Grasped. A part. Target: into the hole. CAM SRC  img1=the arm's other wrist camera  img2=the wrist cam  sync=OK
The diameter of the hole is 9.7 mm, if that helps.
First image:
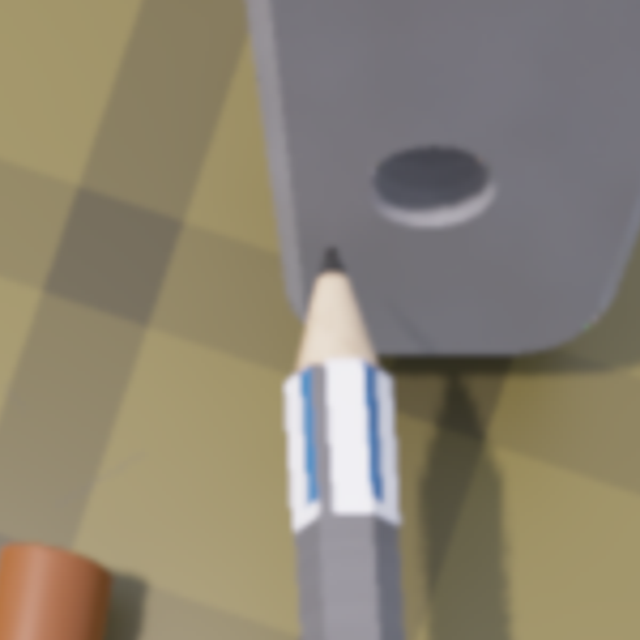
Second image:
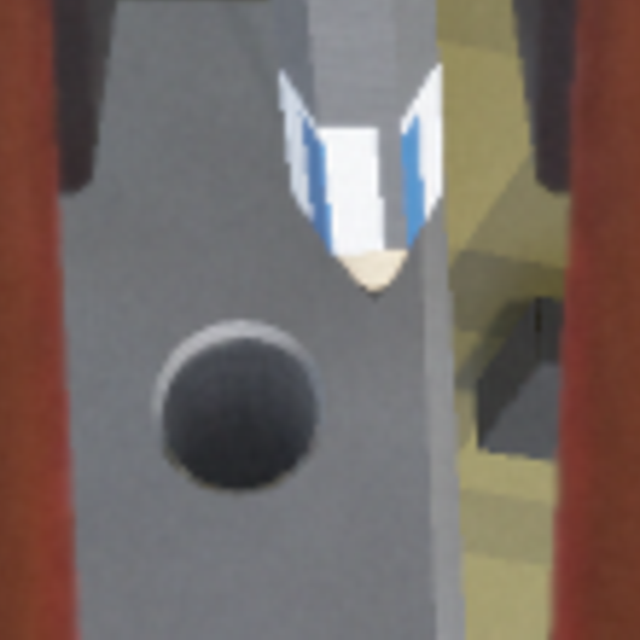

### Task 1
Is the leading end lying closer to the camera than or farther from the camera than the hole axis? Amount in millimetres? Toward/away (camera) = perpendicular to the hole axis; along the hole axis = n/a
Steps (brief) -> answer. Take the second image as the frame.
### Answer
The second image: leading end at [375, 291], hole at [239, 405]
The first image: leading end at [331, 249], hole at [431, 188]
Let g be the gap along the axis, d the offset away from the second image's camera, and s the offset to the right in the second image
s ≈ 8.7 mm
In the second image it looks 6.1 mm out along the axis: 0.45 g + 0.89 d - 0.05 s = 6.1
In the first image it looks 4.5 mm out along the axis: 0.85 g + 0.52 d - 0.02 s = 4.5
Solving: g = 1.5 mm, d = 6.6 mm
Answer: Farther, 6.6 mm
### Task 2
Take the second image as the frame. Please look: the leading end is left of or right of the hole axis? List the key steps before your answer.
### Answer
Leading end at [375, 291], hole at [239, 405]
Gap along the axis ≈ 1.4 mm
Pushed straight in, it lands at [375, 302]
Its miss has a component of 136.0 px right
Scale that way ≈ 15.61 px/mm
Offset = 136.0 / 15.61 = 8.7 mm
Answer: Right
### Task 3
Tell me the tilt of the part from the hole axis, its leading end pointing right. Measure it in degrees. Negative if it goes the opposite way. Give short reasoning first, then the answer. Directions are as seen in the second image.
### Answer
Leading end at [375, 291]
20 mm back along its center line: [362, 114]
If it were straight, that would be at [380, 114]
The difference has a component of 18.6 px left
At about 16.74 px/mm, that's 18.6 / 16.74 = 1.1 mm
Its tail end leans asin(1.1 / 20) = 3° that way, so its leading end points right
Answer: 3
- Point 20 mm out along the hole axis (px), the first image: [431, 425]
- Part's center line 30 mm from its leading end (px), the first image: [349, 582]
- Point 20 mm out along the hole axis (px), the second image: [232, 232]
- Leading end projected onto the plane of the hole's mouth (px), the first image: [331, 234]
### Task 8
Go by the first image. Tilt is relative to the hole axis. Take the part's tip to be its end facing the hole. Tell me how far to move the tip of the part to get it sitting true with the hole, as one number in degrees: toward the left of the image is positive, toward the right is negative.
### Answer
-3°
